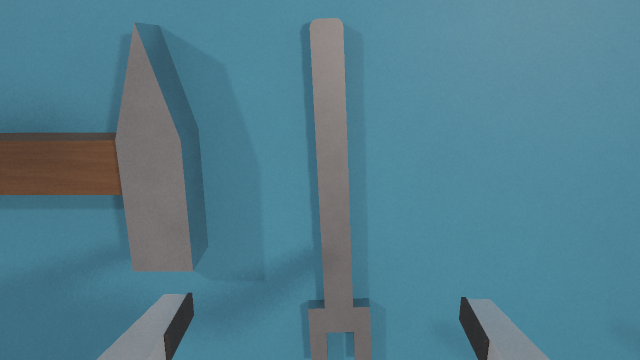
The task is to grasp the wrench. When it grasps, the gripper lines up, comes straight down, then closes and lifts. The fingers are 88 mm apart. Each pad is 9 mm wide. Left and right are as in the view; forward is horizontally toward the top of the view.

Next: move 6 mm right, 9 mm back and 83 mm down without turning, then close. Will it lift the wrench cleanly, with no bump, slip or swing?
No.

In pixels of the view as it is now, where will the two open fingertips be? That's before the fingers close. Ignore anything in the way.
(253, 231) and (426, 233)

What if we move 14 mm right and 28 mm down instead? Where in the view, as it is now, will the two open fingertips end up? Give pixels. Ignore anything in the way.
(250, 266) and (476, 269)

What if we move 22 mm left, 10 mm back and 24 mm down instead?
(156, 291) and (382, 295)

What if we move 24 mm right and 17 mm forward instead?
(265, 258) and (541, 262)

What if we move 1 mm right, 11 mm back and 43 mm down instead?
(226, 273) and (431, 276)
